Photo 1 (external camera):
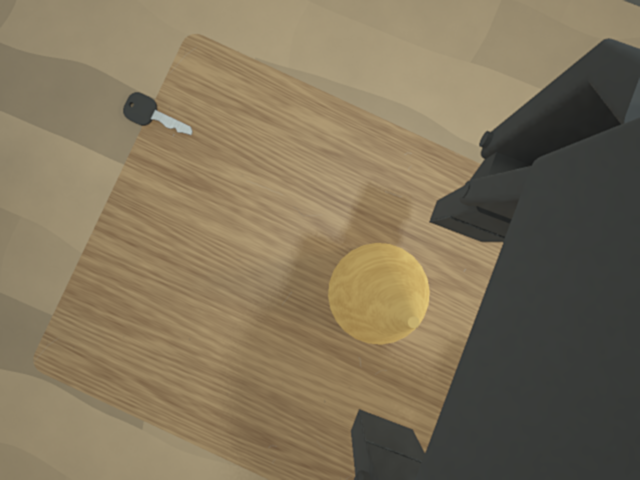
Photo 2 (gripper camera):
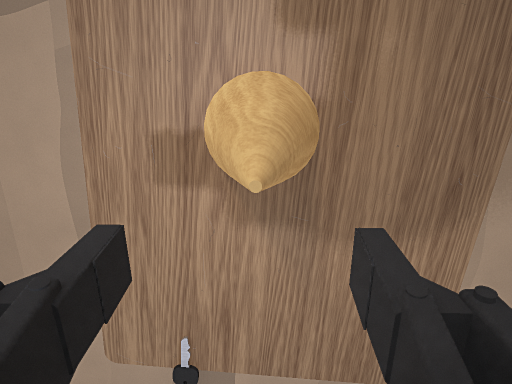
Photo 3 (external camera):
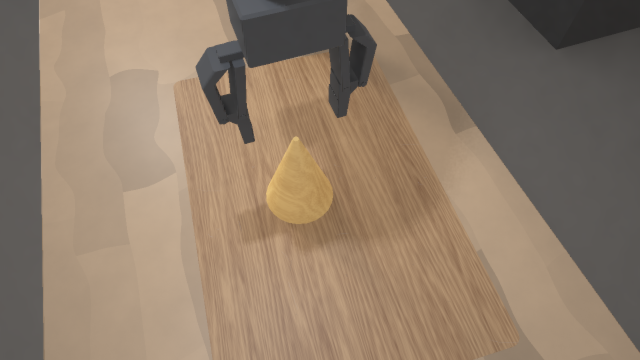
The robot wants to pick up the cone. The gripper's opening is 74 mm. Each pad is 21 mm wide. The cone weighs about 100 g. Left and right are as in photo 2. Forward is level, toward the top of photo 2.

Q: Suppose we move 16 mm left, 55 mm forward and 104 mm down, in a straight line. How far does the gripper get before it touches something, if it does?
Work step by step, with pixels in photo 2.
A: Path of the gripper's tip: [238, 255] to [223, 63]
Height above the table: 140 mm to 36 mm
Nothing is in the way.
Answer: All the way

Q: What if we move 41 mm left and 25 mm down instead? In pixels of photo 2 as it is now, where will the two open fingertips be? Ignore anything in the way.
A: [48, 218] and [234, 221]

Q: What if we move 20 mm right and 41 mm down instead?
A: [208, 204] and [380, 206]
